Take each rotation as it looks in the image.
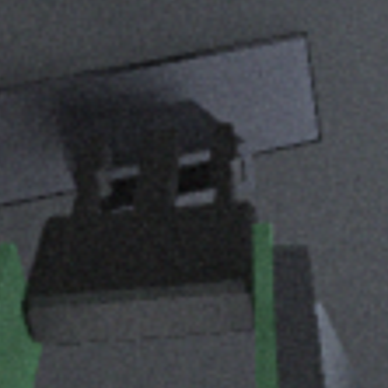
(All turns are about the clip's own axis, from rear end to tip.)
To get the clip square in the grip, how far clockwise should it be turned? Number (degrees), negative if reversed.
0.0
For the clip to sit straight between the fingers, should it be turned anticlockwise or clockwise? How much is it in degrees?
0.0 degrees
